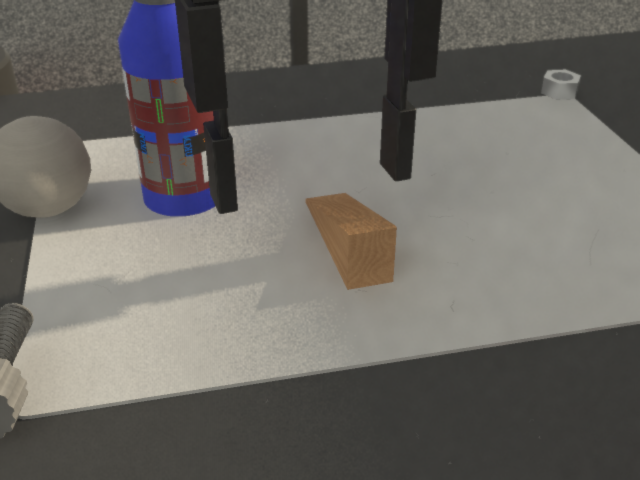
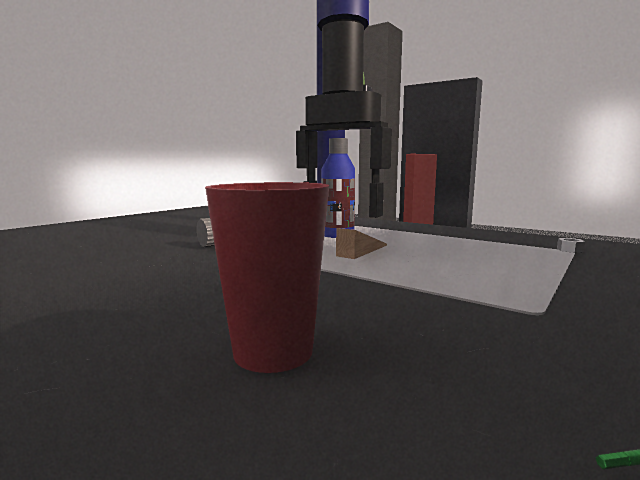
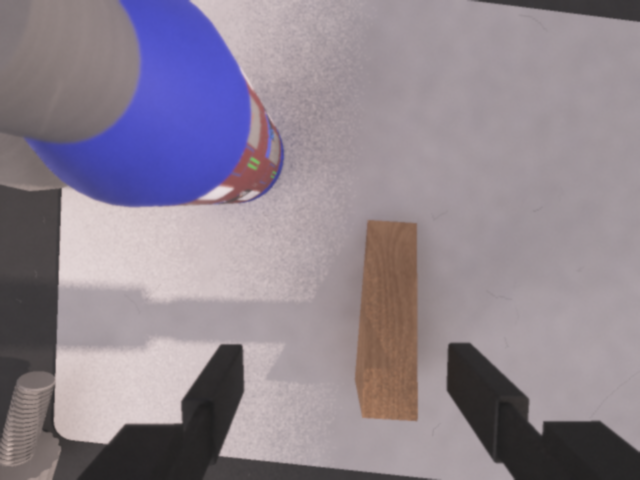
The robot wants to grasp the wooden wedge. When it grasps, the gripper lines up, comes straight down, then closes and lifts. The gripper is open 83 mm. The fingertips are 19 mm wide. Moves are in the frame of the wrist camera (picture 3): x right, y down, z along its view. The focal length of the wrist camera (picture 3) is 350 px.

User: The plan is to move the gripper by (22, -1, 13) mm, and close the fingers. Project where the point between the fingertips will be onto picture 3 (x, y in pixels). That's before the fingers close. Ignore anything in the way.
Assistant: (392, 354)

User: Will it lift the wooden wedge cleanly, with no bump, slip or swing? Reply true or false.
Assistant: false

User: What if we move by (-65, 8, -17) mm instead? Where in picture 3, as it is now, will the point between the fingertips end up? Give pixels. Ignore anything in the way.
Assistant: (169, 407)

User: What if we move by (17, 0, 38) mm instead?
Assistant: (372, 341)

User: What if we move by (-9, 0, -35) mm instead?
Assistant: (325, 408)
